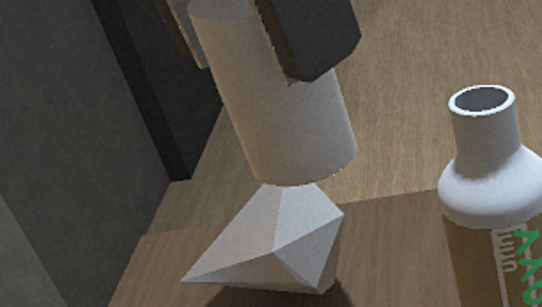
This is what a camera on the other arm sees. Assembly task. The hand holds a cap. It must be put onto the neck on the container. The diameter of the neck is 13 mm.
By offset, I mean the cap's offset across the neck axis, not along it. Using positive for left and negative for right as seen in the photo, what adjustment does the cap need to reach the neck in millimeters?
-33.0 mm

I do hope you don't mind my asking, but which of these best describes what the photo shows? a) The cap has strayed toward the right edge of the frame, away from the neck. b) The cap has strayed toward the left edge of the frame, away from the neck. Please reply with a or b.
b

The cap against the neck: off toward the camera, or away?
toward the camera

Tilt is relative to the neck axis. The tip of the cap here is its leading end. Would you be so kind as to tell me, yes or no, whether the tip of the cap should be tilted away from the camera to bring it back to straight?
No
